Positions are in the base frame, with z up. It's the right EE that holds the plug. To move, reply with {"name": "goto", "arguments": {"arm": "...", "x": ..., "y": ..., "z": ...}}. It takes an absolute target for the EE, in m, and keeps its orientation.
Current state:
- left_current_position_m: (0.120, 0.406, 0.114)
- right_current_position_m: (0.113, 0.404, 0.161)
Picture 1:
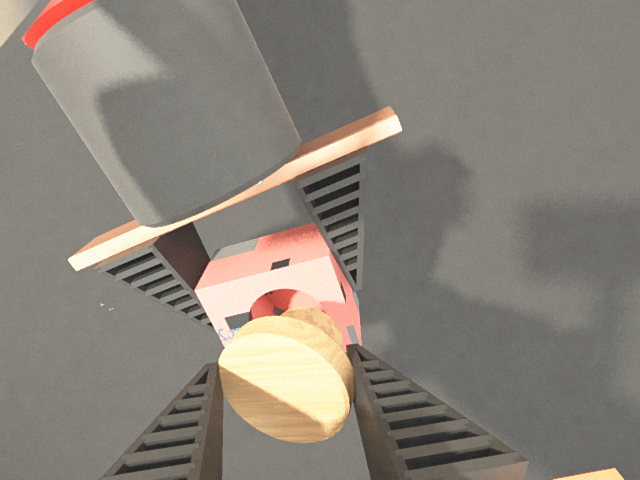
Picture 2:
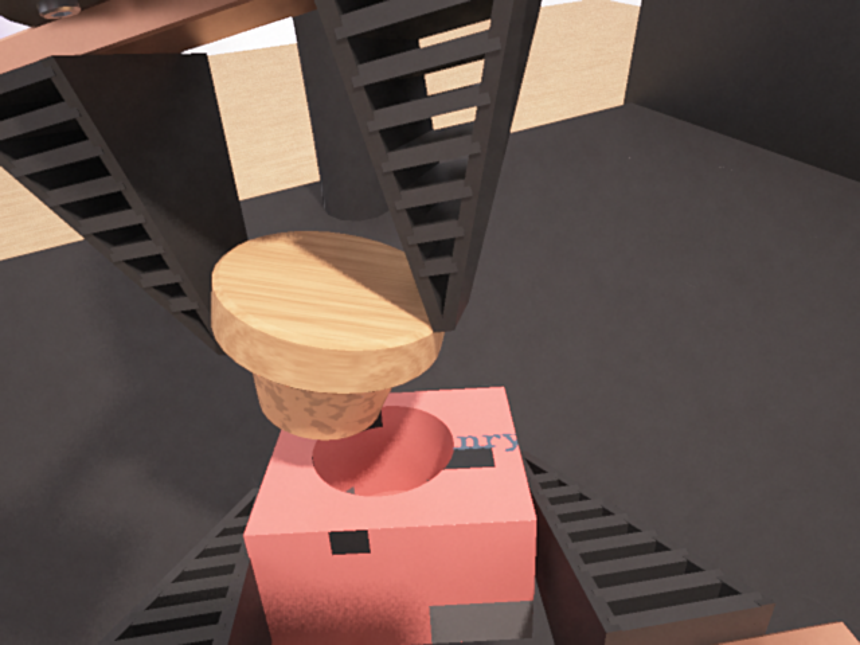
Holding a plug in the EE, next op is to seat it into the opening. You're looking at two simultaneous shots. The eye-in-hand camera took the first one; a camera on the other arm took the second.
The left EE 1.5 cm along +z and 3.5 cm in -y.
{"name": "goto", "arguments": {"arm": "left", "x": 0.120, "y": 0.371, "z": 0.129}}
